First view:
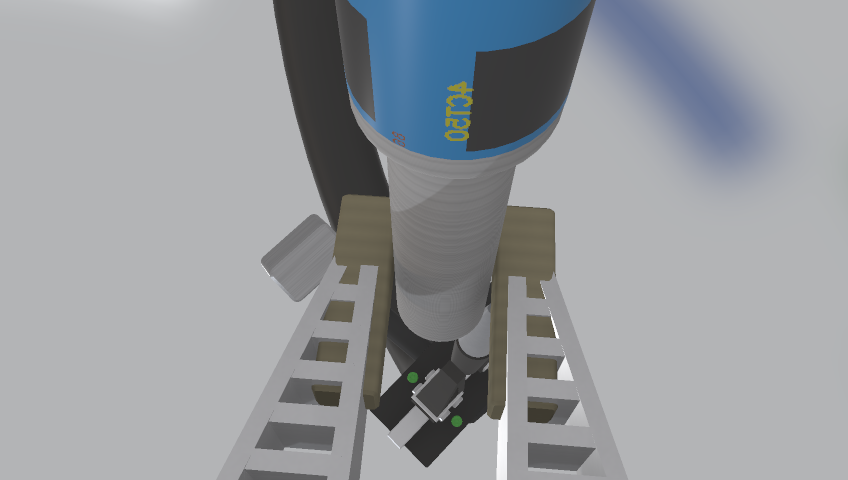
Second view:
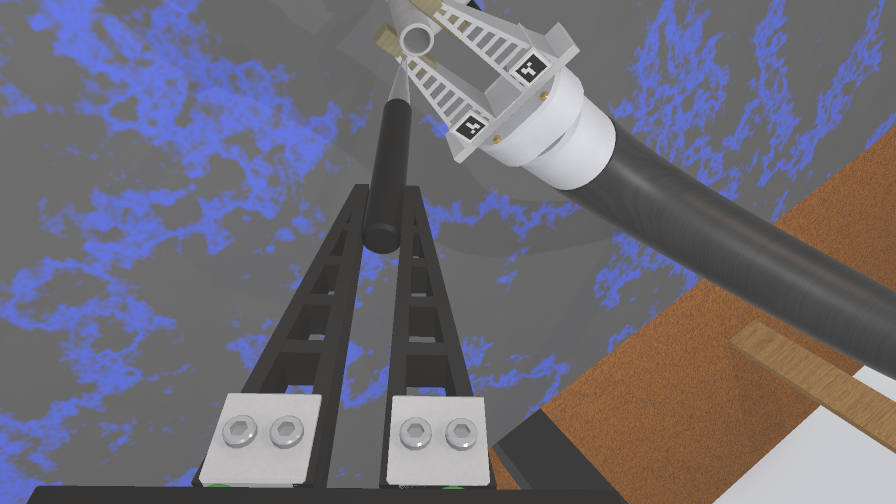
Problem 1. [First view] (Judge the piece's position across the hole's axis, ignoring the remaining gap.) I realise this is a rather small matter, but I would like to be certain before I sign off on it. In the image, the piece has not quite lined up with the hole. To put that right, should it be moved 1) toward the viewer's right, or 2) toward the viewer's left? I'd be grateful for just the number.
2

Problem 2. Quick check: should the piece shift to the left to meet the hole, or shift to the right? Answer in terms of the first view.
It should shift to the left.

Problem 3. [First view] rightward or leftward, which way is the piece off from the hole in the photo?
rightward

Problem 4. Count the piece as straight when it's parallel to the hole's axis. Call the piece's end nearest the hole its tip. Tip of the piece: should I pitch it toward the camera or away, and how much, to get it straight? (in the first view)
Away, 14°
